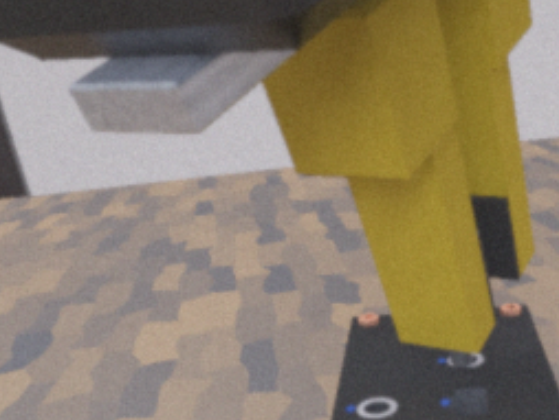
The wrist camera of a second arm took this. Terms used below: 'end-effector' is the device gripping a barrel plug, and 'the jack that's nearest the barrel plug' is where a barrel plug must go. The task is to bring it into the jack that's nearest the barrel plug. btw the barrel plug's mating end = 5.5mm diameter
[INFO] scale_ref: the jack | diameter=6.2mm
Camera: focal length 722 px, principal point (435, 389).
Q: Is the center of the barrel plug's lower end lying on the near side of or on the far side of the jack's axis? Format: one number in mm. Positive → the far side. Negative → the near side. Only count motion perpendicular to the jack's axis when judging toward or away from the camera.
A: -3
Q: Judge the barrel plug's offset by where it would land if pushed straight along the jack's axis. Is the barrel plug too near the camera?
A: Yes
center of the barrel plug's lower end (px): (460, 363)
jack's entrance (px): (465, 359)
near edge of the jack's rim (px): (465, 365)
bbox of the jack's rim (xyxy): [453, 354, 477, 365]
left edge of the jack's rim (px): (453, 360)
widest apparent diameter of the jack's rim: 24 px
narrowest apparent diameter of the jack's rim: 10 px
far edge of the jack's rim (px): (465, 354)
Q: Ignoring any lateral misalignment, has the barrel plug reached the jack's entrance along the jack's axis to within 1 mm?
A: yes
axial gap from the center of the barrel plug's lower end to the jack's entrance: 0 mm
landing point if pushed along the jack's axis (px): (460, 364)
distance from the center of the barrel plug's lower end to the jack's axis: 3 mm
